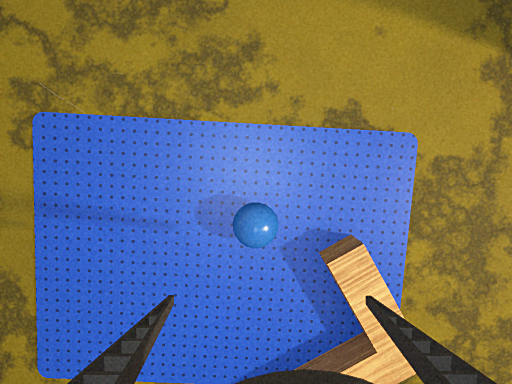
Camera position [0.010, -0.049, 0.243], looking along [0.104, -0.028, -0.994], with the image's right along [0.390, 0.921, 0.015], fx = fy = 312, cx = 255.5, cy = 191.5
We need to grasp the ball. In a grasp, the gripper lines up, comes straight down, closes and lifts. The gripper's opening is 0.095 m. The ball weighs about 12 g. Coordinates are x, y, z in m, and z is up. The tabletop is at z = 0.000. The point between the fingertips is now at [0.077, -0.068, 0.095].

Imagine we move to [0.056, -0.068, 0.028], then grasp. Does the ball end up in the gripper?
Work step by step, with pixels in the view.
Open fingertips: [184, 230] and [320, 231]
Their height above the table: 0.028 m
Way in: clear.
The fingers overlap it by 0.005 m from their tips.
They meet a corner or a slope.
That's too steep for friction to hold.
Answer: No

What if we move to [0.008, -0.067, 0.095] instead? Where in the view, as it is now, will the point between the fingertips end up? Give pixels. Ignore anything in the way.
[215, 169]

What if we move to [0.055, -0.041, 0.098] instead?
[305, 239]

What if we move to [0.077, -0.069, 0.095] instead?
[268, 300]

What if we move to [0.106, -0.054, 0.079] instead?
[310, 323]
